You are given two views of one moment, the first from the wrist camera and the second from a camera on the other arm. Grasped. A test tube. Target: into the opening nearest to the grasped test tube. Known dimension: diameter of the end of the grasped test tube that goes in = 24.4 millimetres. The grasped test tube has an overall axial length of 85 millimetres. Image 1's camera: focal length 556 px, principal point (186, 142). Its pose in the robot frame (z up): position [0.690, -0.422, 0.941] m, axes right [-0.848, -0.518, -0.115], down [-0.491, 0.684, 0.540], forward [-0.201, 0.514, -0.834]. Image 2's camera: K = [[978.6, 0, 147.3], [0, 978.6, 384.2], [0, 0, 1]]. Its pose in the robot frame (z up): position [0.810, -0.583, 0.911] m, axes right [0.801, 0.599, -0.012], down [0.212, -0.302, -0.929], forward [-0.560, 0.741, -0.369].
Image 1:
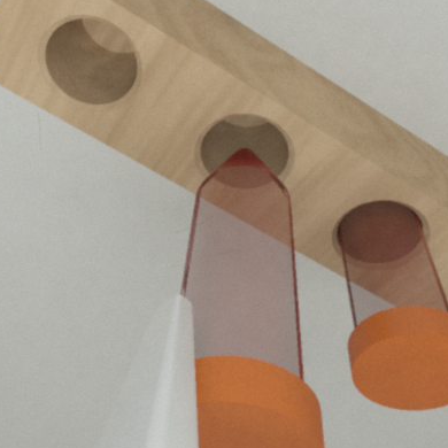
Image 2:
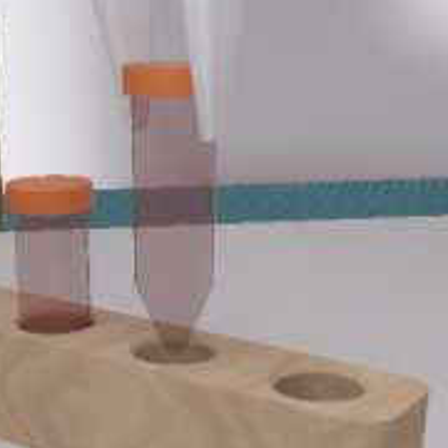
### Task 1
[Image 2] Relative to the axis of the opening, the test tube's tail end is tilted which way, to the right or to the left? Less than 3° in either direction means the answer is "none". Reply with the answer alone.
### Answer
none

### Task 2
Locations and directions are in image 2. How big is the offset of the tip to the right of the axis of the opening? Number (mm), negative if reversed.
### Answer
-0.2

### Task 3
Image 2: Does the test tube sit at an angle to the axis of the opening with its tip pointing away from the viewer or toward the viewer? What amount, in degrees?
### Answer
0°

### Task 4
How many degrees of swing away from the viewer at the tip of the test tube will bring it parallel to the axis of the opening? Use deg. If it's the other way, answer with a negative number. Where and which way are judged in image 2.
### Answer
0

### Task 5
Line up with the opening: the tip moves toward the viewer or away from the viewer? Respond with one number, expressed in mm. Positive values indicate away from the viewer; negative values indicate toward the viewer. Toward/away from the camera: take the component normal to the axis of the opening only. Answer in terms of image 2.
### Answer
+0.2

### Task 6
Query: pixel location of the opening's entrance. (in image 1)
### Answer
(244, 156)

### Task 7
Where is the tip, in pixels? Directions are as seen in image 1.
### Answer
(244, 156)

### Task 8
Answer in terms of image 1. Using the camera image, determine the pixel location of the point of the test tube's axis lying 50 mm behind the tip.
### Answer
(239, 288)

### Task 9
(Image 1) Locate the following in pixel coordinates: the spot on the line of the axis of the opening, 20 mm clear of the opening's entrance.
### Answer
(241, 200)

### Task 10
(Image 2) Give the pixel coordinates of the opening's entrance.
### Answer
(175, 349)

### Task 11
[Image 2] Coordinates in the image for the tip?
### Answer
(174, 348)

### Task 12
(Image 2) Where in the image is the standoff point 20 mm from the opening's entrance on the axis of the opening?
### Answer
(175, 287)

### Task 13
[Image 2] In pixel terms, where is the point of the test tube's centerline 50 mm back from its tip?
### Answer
(173, 189)

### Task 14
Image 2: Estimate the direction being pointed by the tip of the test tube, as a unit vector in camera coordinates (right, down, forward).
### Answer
[0.01, 0.93, 0.37]

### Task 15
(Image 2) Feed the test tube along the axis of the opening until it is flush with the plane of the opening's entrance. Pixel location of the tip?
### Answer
(174, 349)

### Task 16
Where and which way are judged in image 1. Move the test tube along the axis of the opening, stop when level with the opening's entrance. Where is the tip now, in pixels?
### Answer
(244, 156)

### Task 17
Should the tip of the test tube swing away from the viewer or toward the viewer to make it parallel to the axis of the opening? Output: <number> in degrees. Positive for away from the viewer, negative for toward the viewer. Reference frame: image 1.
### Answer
0

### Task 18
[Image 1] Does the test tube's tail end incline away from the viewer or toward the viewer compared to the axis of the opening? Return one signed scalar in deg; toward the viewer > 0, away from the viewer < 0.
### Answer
0
